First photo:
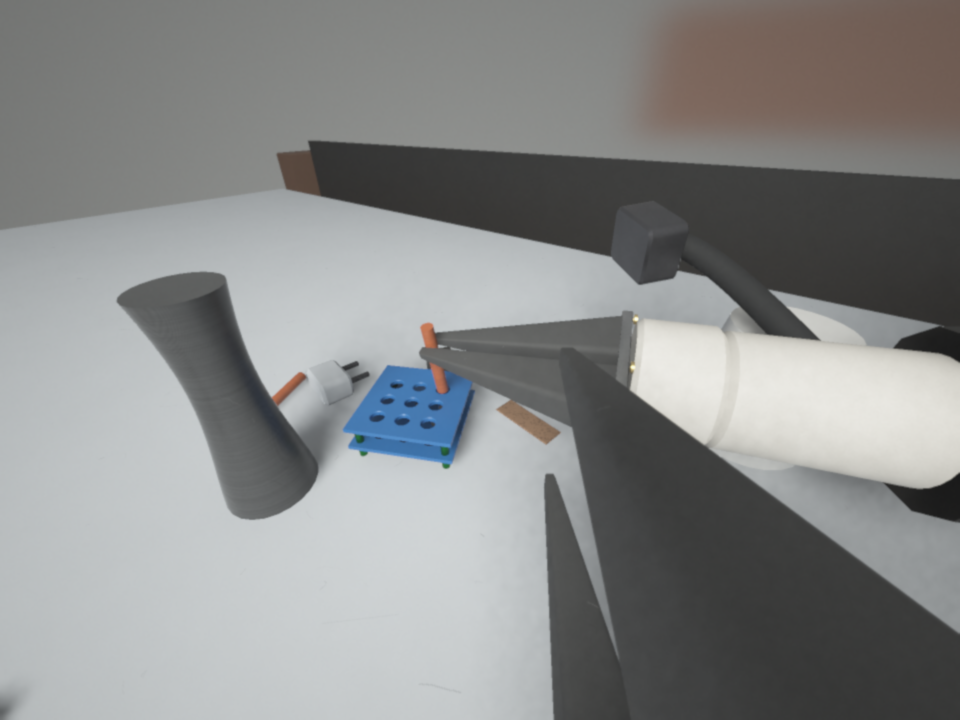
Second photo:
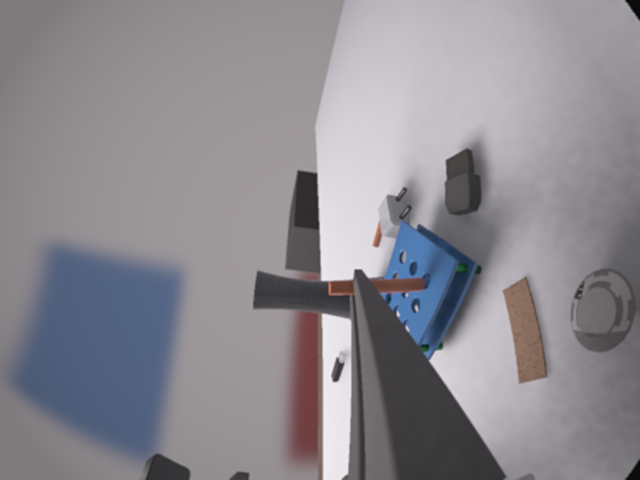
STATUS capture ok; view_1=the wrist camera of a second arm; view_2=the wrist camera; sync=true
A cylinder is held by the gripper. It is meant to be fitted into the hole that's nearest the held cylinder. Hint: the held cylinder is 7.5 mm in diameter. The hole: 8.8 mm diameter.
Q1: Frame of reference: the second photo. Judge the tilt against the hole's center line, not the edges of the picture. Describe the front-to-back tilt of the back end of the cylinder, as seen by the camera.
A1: Leaning away from the camera
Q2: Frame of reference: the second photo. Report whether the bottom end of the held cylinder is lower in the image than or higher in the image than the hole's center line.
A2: lower
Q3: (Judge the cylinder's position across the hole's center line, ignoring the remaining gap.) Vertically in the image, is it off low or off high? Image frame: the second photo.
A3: Low
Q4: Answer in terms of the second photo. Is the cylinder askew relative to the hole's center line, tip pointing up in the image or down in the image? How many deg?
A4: 6° up
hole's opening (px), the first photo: [442, 389]
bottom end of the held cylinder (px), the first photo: [442, 389]
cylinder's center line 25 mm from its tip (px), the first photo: [435, 361]
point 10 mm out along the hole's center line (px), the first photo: [441, 377]
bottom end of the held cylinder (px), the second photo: [421, 284]
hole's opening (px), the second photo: [425, 280]
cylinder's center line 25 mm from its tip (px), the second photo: [379, 286]
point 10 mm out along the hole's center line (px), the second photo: [410, 279]
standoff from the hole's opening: 0.0019 m
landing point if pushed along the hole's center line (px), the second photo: [424, 284]
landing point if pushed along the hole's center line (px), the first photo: [443, 391]
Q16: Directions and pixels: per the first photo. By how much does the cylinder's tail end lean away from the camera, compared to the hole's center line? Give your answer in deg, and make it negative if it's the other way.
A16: -8
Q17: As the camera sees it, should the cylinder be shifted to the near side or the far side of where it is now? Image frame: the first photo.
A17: the far side
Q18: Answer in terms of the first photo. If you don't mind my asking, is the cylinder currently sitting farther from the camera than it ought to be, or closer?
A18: closer
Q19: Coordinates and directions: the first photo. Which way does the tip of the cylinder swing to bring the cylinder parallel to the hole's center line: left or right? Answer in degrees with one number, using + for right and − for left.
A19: -7
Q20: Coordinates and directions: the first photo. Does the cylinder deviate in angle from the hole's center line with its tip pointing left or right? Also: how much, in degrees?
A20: 7° right
